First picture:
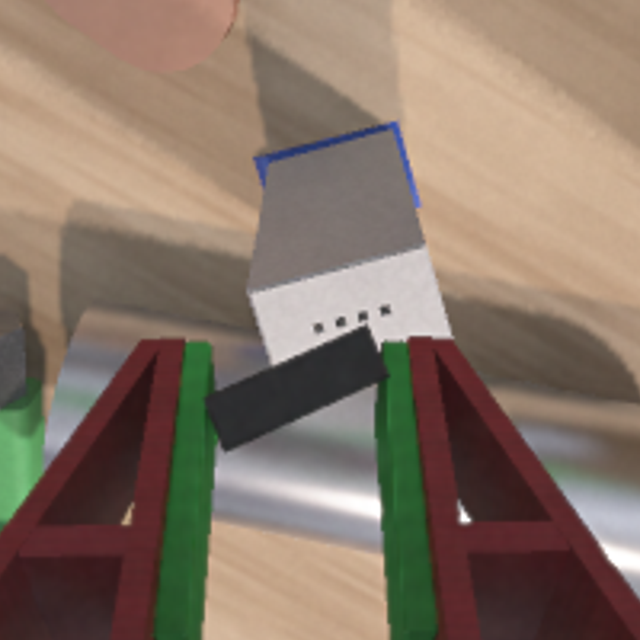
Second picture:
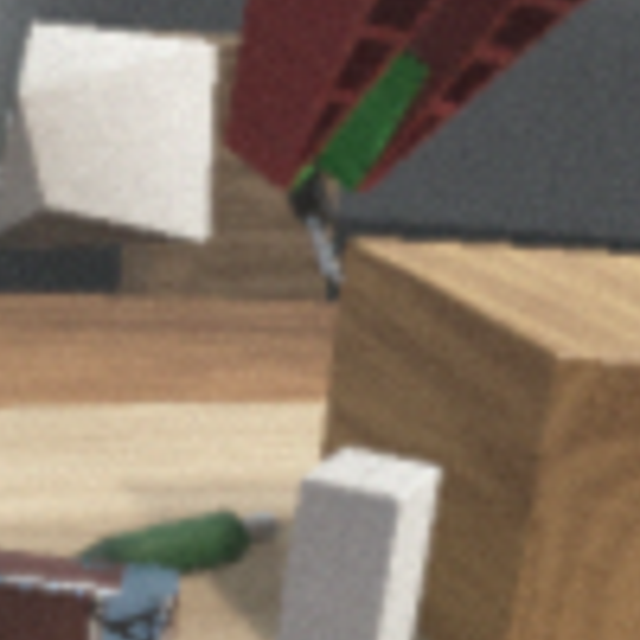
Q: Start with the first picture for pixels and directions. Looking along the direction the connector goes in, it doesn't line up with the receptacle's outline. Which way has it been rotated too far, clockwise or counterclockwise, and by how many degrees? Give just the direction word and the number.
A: counterclockwise 7
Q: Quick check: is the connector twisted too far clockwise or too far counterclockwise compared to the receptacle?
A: counterclockwise
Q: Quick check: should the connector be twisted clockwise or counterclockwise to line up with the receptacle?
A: clockwise
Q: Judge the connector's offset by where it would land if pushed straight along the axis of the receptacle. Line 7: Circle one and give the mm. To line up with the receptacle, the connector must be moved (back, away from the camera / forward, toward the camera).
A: Back, away from the camera, 6.2 mm
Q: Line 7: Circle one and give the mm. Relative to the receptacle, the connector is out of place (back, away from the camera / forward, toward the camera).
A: Forward, toward the camera, 6.2 mm
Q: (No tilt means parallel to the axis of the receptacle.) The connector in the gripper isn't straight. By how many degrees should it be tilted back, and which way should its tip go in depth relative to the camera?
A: 29°, tip toward the camera
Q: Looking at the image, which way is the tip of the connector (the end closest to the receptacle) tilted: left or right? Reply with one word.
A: left
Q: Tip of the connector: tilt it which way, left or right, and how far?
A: 2° to the right
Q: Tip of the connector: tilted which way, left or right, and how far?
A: 2° to the left
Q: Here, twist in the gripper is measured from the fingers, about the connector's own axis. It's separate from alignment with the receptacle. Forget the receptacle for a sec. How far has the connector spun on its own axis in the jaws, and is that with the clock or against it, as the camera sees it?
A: 23 degrees against the clock
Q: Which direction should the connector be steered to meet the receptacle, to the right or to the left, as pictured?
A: It should be steered to the right.
